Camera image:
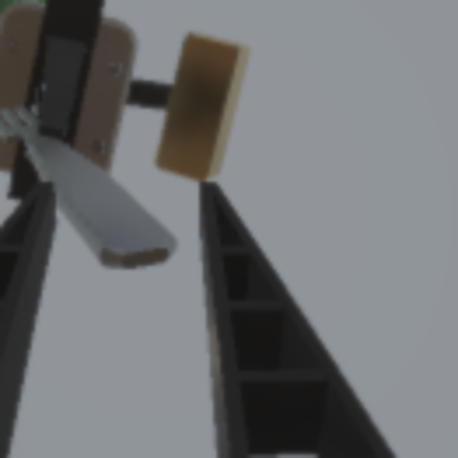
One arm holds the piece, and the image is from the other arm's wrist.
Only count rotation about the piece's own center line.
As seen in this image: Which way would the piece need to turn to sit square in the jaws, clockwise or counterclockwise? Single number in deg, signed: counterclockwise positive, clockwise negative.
-16

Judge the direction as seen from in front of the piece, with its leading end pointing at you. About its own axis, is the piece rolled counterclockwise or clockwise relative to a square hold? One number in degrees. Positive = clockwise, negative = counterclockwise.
-16
